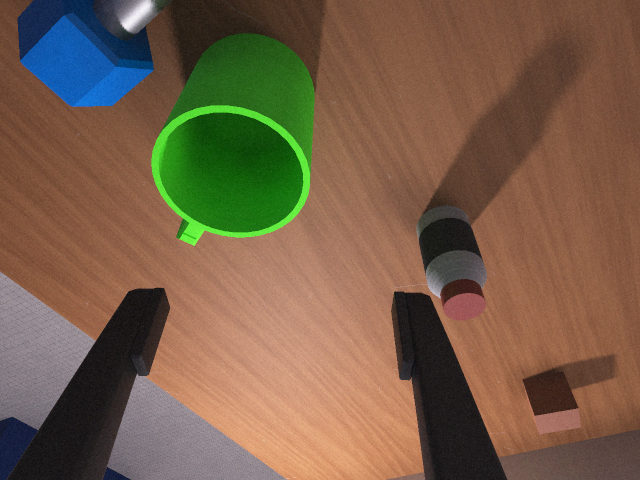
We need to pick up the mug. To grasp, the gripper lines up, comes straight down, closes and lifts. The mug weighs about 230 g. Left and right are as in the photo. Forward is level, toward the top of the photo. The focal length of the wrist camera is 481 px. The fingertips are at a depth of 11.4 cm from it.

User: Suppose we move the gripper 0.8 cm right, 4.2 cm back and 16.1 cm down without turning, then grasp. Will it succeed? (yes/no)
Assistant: yes

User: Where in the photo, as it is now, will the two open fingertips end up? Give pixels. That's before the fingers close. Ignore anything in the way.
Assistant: [273, 125] and [370, 126]

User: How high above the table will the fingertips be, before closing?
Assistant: 6.0 cm

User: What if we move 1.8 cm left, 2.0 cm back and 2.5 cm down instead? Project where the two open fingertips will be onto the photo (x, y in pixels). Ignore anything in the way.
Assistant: [143, 277] and [318, 280]

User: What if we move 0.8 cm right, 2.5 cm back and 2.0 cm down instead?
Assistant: [227, 303] and [403, 305]

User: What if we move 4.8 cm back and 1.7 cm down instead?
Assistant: [211, 355] and [372, 357]

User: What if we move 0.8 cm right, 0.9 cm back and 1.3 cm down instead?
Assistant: [215, 282] and [412, 285]
